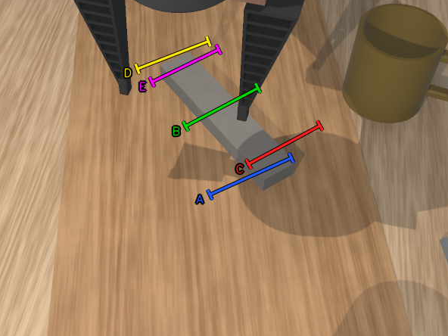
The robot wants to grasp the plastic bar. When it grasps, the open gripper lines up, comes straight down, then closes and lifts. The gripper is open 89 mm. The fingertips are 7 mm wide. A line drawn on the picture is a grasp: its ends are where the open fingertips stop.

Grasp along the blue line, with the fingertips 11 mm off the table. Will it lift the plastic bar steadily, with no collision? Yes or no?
Yes
